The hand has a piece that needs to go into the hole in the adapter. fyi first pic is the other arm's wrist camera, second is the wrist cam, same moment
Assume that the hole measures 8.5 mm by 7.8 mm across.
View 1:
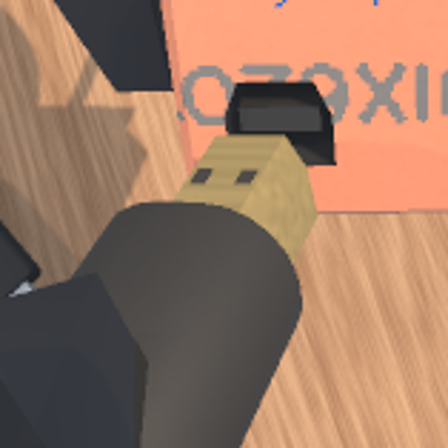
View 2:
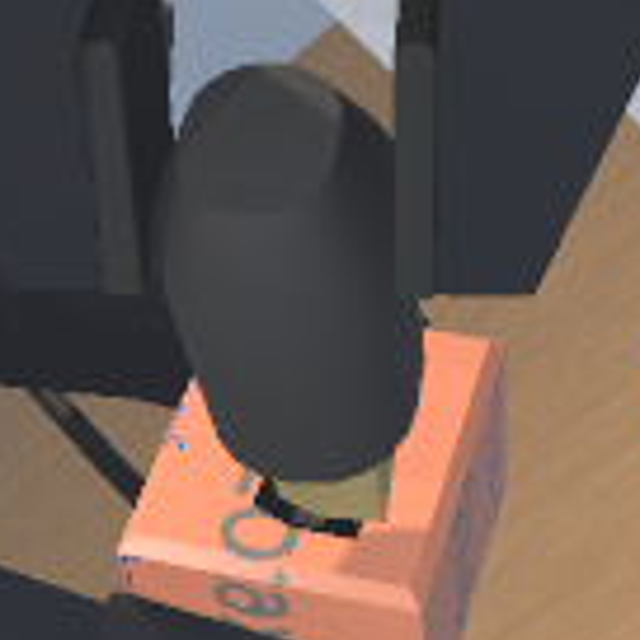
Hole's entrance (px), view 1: [278, 124]
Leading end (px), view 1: [261, 173]
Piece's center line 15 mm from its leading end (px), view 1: [187, 300]
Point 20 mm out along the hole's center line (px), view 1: [242, 290]
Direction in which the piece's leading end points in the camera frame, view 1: [0.20, -0.60, 0.78]
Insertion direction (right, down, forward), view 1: [-0.02, -0.60, 0.80]
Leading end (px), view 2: [339, 465]
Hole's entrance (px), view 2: [319, 481]
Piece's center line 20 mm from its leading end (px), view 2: [302, 314]
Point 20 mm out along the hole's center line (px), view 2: [296, 281]
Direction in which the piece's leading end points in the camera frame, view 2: [0.02, 0.41, 0.91]
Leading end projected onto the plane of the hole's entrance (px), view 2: [343, 498]
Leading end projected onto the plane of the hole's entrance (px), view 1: [267, 146]

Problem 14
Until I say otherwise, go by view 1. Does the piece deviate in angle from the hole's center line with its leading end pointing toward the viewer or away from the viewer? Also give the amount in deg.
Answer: 4 deg toward

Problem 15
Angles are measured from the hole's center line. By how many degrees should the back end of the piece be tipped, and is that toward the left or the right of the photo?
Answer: 12°, toward the right.

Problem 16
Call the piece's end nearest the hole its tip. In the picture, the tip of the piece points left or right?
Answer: right

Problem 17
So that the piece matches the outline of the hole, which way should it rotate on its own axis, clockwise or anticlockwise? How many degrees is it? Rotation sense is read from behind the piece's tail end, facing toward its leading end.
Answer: 7 deg clockwise

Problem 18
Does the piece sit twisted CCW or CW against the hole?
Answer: It sits twisted 7° CCW.

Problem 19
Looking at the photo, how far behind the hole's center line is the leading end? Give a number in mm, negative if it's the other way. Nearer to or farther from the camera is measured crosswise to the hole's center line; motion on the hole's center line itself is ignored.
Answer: 2.2

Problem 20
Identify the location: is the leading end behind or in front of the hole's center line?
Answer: Behind

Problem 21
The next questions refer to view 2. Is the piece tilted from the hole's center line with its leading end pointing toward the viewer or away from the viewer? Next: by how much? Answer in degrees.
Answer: 12 deg away

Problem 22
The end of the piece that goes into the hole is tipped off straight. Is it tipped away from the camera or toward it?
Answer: away

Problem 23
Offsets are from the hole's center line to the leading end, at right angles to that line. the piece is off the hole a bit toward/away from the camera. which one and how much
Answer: toward, 1.7 mm

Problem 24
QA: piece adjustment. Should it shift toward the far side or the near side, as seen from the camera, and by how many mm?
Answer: Far side, 1.7 mm
